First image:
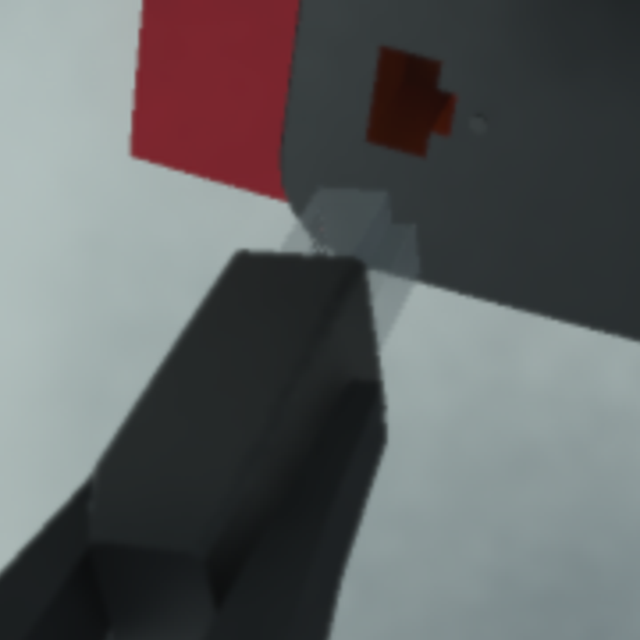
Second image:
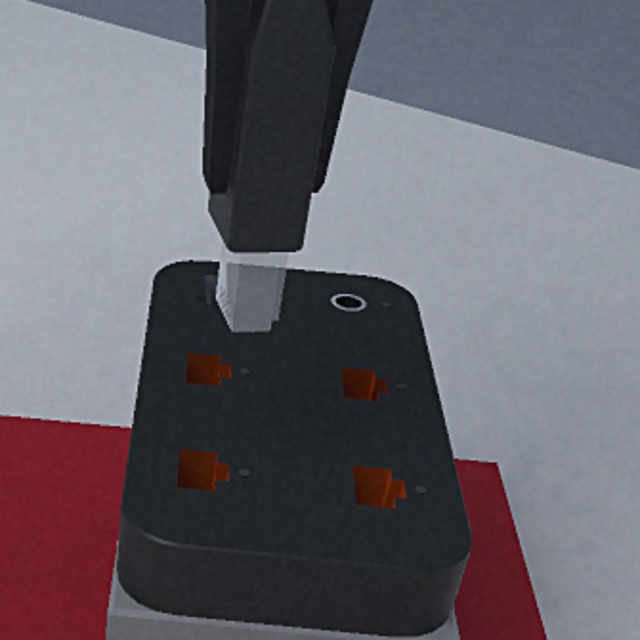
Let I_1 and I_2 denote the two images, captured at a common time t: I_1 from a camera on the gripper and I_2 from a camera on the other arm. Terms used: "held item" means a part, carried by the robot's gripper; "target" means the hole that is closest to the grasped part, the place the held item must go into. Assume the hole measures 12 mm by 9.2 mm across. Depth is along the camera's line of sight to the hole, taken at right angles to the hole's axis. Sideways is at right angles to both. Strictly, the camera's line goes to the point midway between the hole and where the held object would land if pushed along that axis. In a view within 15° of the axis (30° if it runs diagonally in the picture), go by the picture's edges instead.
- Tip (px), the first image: x=361, y=243
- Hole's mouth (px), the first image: x=403, y=102
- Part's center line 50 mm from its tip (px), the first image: x=167, y=597
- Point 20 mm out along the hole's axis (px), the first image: x=347, y=192
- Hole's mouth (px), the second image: x=197, y=469
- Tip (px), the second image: x=242, y=315
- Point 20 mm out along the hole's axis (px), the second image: x=208, y=375
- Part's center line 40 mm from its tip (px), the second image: x=275, y=71
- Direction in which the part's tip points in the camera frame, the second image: [-0.06, 0.78, 0.62]
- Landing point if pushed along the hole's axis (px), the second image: x=222, y=465
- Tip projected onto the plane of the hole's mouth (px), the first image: x=446, y=95

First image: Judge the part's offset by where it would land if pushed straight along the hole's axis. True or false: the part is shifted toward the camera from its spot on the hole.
True

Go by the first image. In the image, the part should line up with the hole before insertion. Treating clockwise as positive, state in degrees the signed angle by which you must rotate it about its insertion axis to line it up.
+14°

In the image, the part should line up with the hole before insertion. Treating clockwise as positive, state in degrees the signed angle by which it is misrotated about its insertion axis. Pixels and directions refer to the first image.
-14°
